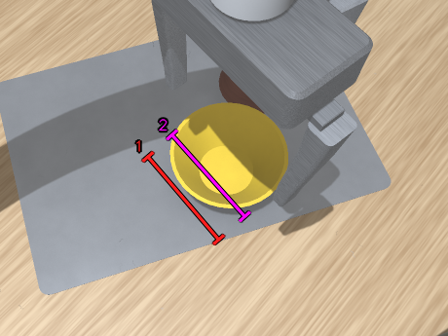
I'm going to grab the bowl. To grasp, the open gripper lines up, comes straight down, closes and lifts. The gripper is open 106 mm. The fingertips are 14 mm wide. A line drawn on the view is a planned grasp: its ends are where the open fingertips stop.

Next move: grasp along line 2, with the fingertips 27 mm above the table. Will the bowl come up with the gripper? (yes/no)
yes
